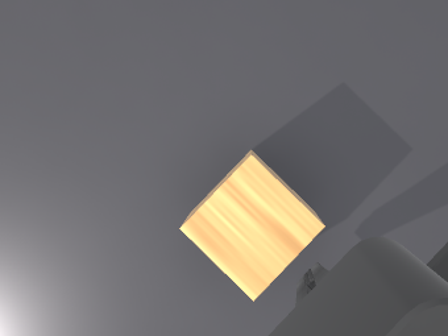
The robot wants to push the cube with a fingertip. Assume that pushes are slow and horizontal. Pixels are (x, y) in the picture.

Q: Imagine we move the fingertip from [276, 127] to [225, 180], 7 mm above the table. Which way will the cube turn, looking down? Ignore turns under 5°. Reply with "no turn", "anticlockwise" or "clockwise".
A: anticlockwise
